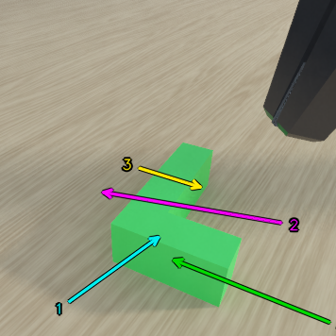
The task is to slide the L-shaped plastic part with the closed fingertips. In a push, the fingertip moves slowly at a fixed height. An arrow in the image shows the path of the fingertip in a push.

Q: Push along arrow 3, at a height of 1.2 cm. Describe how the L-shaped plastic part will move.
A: It slides, and turns clockwise by about 35° (seen from above).
